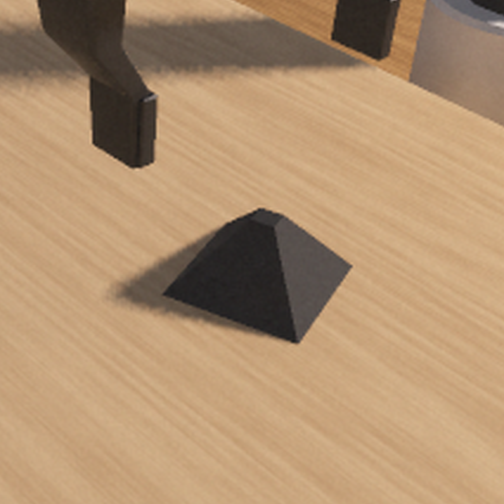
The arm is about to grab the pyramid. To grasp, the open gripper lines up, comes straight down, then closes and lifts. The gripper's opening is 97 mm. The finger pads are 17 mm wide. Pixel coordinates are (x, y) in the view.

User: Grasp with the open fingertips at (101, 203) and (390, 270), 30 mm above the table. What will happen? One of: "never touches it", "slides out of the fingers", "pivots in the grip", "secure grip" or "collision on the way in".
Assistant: never touches it
